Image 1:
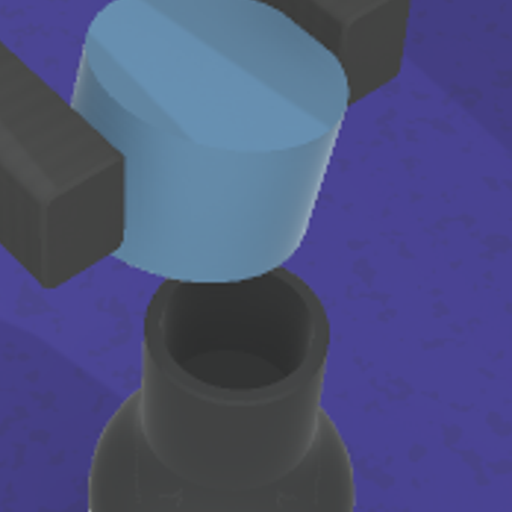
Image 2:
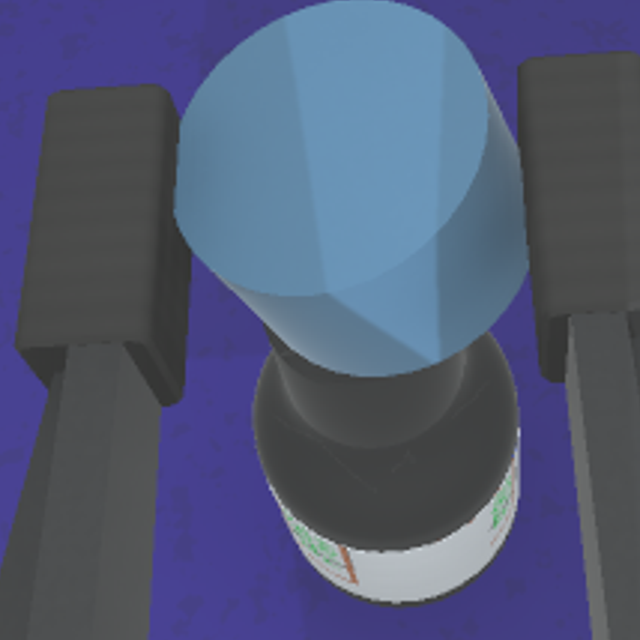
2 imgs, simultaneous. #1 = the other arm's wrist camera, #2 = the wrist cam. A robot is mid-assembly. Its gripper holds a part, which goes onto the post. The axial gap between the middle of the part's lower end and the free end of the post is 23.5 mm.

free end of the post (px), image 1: (237, 326)
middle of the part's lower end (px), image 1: (181, 195)
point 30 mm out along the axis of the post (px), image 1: (252, 163)
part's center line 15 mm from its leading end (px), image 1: (210, 91)
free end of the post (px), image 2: (358, 293)
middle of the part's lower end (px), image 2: (392, 233)
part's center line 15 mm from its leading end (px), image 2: (338, 158)
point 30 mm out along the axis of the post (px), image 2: (328, 154)
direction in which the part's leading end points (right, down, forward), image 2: [0.31, 0.53, 0.79]
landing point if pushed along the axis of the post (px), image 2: (408, 334)
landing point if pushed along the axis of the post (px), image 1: (174, 320)
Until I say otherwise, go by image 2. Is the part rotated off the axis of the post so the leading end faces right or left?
right
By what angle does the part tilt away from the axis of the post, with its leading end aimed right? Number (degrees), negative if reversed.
14
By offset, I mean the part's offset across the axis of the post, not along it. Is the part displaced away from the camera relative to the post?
No
